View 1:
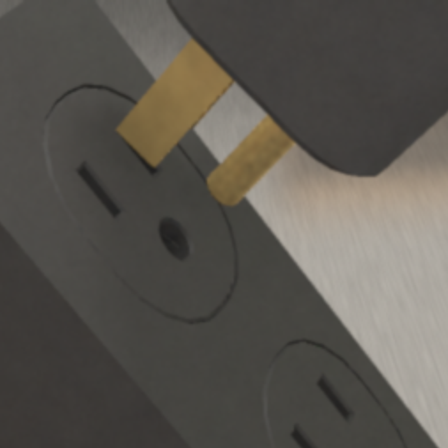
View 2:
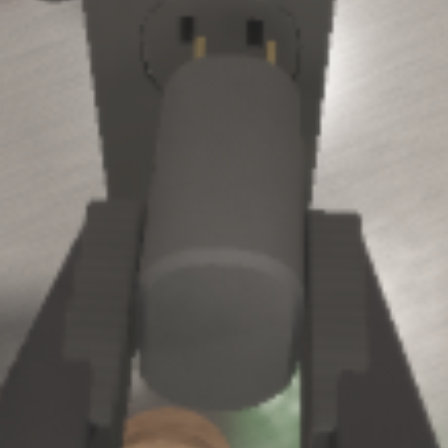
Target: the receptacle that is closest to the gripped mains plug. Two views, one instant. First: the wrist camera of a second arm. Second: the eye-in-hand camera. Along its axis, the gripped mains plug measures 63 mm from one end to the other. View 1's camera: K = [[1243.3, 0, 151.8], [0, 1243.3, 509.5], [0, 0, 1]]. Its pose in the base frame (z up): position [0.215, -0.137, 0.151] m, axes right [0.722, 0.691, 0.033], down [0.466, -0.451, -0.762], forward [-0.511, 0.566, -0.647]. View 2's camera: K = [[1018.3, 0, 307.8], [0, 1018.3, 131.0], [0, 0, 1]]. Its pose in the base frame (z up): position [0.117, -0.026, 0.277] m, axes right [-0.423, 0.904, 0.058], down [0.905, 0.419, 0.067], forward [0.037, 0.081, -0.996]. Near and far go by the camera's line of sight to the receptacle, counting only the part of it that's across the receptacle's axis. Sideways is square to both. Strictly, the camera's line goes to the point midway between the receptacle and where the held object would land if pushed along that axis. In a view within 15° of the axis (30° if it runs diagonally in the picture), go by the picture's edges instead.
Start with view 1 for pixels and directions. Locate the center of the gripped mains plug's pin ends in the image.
[185, 159]

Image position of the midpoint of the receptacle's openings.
[147, 202]

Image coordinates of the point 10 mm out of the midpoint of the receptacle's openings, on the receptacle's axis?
[203, 160]

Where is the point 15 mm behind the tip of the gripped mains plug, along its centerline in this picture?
[263, 74]

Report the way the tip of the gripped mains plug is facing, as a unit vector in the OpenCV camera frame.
[-0.58, 0.46, 0.67]

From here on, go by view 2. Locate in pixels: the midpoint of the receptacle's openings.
[221, 52]

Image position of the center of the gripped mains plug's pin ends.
[233, 74]

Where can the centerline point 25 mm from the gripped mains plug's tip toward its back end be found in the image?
[228, 162]

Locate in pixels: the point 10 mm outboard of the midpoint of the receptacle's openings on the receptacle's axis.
[218, 90]

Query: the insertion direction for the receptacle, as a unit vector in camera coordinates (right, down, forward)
[-0.01, -0.76, 0.65]

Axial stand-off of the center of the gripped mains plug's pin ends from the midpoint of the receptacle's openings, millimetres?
6.6 mm

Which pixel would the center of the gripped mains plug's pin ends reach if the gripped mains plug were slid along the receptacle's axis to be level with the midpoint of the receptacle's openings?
[235, 49]

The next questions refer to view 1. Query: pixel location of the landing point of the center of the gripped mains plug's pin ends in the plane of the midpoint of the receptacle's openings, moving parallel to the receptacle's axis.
[149, 186]

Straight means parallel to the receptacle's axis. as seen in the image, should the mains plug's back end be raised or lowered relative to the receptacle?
it should be lowered.

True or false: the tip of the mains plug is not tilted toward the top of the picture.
True

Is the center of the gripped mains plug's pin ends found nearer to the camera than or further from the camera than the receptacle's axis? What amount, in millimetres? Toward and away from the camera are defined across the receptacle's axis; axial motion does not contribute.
further, 2.5 mm

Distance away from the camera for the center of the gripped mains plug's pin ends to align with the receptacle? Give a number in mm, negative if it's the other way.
-2.5

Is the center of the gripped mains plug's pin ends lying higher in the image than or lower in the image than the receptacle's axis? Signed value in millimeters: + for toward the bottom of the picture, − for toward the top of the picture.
-1.4

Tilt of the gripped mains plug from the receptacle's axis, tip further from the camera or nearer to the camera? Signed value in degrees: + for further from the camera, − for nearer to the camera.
1

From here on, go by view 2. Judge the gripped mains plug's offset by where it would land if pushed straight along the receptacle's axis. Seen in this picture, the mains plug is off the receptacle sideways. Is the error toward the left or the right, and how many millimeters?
Toward the right, 2.6 mm

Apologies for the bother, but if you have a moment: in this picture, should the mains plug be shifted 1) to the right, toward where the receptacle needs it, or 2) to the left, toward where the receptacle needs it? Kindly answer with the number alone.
2

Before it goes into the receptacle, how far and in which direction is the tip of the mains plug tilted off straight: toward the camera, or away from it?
9° away from the camera
